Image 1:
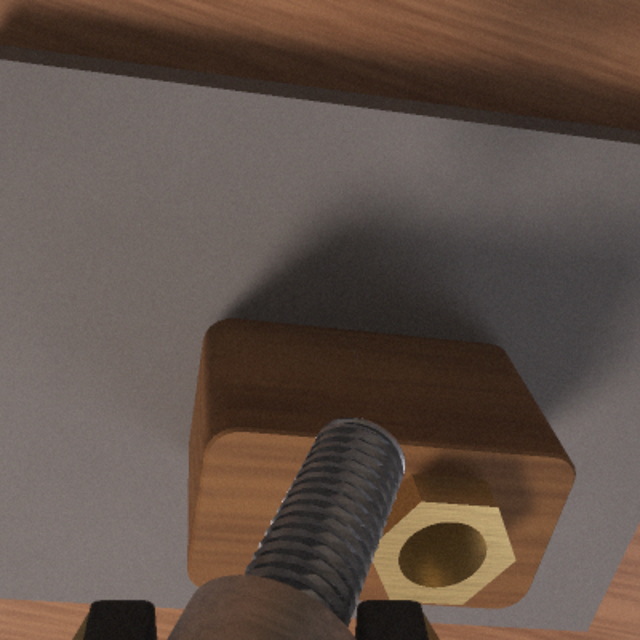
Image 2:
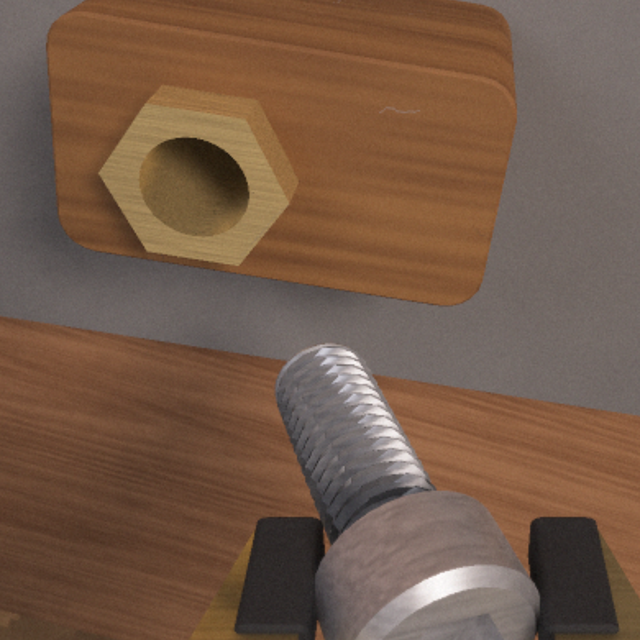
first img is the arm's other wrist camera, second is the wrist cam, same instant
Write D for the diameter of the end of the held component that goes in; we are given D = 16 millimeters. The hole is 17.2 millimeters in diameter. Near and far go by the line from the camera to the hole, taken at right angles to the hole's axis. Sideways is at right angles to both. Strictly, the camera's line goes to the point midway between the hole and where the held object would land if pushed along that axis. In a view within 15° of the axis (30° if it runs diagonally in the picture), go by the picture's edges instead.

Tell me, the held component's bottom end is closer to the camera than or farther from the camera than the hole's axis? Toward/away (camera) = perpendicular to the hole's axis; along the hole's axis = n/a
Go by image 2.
farther

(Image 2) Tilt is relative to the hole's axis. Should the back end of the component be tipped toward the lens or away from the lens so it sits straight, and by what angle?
Away from the lens, 12°

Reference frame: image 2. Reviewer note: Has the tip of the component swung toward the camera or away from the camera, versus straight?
The tip has swung 12° away from the camera.

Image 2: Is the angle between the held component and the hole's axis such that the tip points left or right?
left

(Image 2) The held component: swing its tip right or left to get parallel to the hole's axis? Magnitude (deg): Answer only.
right, 22 deg

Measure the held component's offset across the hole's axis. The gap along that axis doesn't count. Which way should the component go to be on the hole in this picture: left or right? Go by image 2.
left

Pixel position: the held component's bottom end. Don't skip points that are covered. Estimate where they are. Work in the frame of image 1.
(360, 453)

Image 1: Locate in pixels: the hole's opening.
(442, 555)

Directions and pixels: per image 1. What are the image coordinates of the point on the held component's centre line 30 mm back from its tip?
(302, 584)

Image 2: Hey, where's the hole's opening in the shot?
(194, 188)

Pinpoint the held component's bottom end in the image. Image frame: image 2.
(320, 380)

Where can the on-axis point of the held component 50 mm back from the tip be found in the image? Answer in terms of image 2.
(434, 625)

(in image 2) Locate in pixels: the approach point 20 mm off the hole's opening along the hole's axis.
(151, 254)

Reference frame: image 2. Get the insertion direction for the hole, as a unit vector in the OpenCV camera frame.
[0.06, -0.49, 0.87]

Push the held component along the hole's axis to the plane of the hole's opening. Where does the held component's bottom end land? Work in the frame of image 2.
(327, 354)

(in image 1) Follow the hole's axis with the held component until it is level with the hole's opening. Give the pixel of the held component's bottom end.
(353, 428)

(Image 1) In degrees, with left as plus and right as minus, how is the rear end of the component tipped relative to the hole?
+24°
